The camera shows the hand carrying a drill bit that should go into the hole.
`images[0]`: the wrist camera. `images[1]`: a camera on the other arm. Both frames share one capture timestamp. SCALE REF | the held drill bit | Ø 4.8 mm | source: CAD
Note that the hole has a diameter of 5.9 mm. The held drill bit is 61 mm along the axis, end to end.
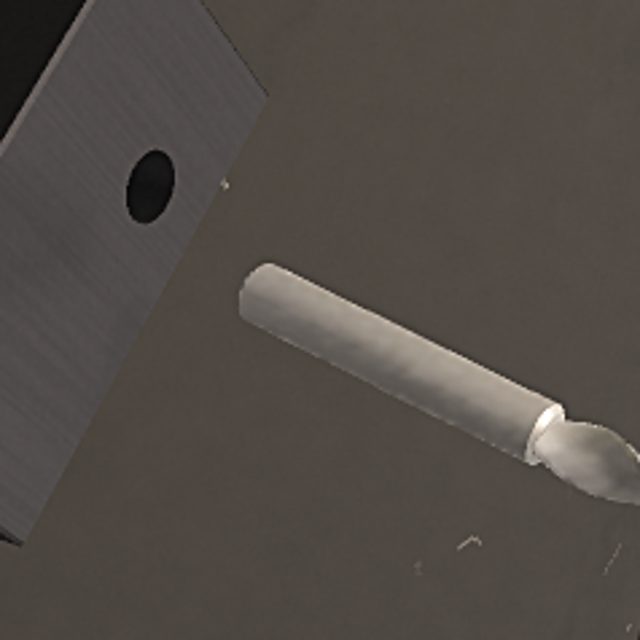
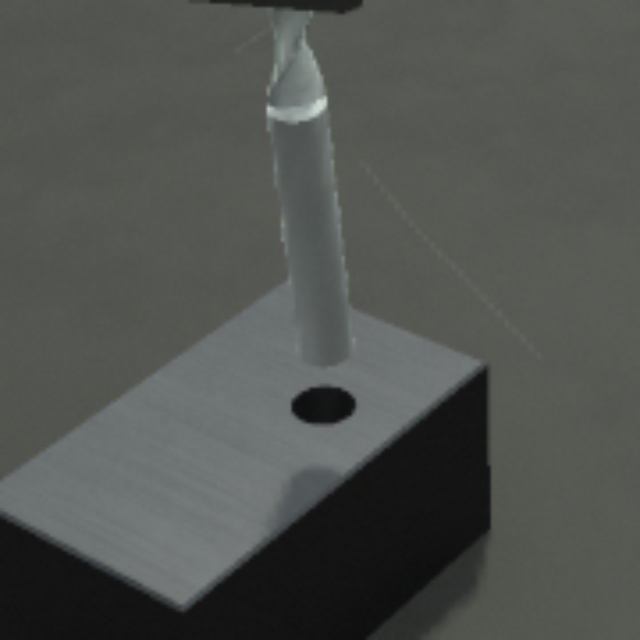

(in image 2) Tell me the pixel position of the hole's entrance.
(323, 405)
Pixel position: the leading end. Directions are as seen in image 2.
(326, 351)
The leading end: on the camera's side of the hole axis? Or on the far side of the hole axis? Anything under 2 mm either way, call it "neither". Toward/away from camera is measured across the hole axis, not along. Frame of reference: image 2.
Camera's side
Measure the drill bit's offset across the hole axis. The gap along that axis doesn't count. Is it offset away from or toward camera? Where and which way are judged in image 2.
Toward
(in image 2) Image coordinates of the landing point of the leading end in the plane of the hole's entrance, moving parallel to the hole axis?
(331, 445)
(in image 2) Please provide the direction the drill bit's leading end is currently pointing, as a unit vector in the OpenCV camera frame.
[0.09, 0.81, 0.58]
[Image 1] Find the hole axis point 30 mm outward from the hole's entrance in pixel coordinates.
(490, 281)
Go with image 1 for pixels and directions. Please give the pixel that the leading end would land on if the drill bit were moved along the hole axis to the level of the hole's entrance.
(149, 259)
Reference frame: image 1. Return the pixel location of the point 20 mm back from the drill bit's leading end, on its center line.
(468, 396)
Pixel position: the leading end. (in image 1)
(254, 289)
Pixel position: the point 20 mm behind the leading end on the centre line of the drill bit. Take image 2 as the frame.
(304, 169)
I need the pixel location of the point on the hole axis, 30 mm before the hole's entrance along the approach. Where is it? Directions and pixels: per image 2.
(308, 111)
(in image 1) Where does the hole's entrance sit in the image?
(150, 187)
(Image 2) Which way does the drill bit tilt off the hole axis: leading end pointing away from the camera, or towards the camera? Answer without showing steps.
Away
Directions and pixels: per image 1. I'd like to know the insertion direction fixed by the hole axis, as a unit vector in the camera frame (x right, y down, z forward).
[-0.91, -0.25, 0.33]
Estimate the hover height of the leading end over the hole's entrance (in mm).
9.9
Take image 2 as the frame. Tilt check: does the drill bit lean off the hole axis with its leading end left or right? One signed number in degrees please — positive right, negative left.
3
